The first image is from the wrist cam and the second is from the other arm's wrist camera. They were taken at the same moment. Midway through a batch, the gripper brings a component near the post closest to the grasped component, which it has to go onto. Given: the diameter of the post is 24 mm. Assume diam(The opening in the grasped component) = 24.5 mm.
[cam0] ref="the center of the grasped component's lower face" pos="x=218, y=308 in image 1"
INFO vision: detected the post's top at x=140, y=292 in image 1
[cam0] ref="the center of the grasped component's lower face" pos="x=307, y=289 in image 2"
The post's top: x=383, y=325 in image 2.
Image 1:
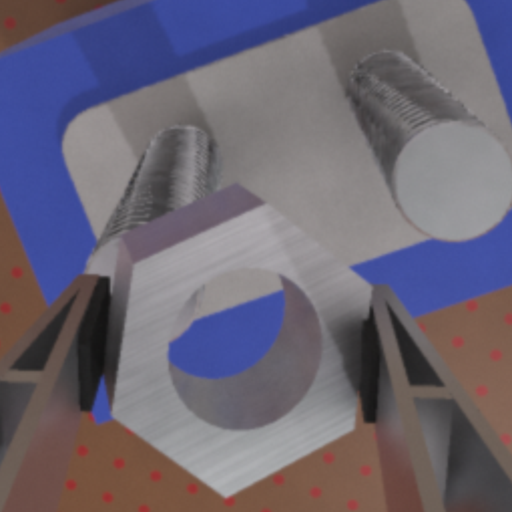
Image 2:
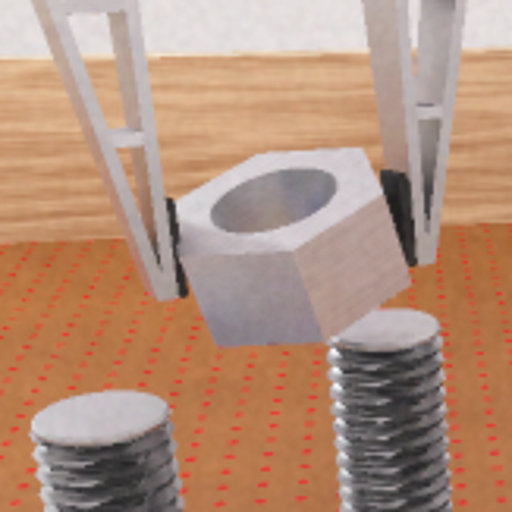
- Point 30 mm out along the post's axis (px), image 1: x=112, y=377
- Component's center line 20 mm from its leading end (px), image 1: x=246, y=347
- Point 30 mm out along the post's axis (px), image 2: x=372, y=183
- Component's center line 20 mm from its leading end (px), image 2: x=274, y=201
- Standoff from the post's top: 10.9 mm
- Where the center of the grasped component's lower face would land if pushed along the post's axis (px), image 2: x=311, y=341
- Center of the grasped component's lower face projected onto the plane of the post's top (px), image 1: x=221, y=281
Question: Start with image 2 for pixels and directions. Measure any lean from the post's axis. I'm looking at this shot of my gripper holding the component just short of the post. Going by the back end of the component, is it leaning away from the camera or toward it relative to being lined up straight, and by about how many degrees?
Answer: Toward the camera, 12°
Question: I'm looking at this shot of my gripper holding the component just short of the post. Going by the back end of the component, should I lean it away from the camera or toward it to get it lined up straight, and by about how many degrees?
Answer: Away from the camera, 12°
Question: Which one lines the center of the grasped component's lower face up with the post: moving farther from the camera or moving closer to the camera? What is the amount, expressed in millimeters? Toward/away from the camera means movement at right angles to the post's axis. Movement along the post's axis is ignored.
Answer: Farther, 6.6 mm
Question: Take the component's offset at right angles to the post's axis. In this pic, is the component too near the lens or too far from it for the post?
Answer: Too near
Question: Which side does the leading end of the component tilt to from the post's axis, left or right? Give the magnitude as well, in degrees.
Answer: Right, 12°
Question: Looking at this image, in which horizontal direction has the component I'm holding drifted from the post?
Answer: To the left.
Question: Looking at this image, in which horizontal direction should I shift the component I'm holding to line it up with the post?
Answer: To the right.
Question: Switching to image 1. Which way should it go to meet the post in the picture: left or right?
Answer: Left
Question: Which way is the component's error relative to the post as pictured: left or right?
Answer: Right
